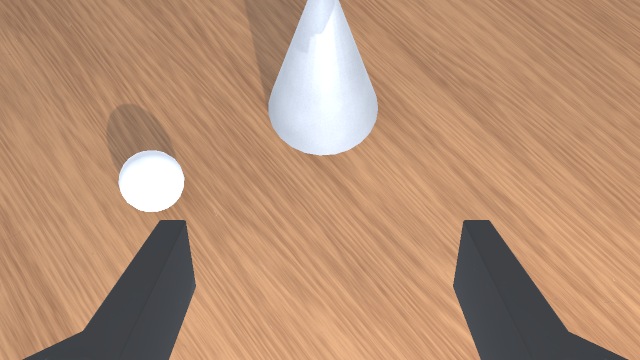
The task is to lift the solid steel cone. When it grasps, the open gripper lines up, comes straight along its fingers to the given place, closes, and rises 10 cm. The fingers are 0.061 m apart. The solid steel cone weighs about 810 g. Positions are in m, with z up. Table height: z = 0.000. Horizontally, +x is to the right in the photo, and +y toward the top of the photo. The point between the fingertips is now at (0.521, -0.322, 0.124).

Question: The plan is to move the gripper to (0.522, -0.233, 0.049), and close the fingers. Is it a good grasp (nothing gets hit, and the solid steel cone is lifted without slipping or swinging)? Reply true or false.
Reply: false

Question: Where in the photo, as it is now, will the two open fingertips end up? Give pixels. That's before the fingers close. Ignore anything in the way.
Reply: (258, 101) and (393, 101)

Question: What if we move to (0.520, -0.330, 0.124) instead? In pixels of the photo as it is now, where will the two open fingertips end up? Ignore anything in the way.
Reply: (185, 290) and (460, 291)
